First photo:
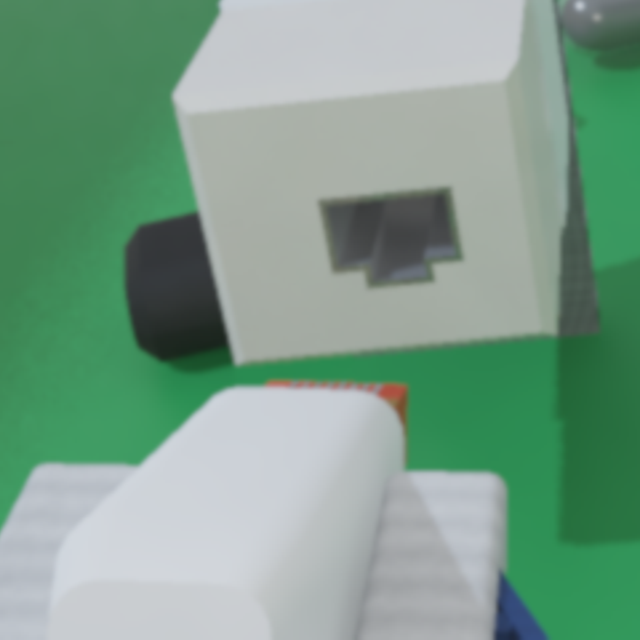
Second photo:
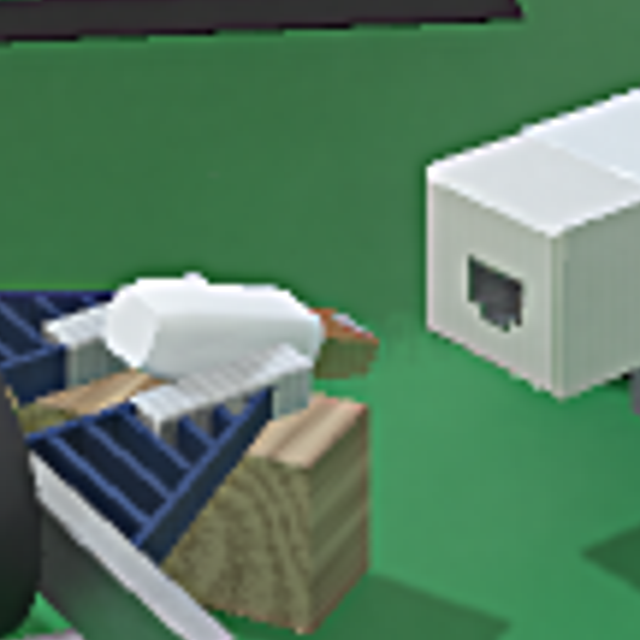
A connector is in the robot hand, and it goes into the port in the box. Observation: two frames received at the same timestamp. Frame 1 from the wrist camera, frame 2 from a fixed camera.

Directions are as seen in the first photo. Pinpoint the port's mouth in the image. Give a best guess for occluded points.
(391, 230)
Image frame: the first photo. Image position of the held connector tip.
(338, 421)
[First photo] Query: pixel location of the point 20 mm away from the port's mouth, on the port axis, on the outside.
(365, 340)
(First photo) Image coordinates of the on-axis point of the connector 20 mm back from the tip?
(284, 497)
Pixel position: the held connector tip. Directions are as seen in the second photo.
(353, 343)
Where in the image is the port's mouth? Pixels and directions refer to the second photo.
(495, 291)
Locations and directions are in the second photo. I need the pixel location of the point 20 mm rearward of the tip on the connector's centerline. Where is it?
(266, 337)
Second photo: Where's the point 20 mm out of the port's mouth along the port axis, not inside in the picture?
(408, 324)
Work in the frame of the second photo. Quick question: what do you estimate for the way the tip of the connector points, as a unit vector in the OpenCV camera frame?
[0.75, 0.13, 0.65]
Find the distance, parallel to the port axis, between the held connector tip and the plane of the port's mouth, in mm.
32 mm
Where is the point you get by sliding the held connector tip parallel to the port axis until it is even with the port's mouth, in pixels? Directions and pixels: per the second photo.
(492, 291)
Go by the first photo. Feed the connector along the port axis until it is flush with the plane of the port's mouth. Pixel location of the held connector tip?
(384, 232)
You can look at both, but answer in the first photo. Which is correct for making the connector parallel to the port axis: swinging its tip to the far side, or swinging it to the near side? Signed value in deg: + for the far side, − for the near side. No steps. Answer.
-20.4
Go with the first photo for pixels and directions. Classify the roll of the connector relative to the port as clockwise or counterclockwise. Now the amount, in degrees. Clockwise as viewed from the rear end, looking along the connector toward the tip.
7.5° clockwise
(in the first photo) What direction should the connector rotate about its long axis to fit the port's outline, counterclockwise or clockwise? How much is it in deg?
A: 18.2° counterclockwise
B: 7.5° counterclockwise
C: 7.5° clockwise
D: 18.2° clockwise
B
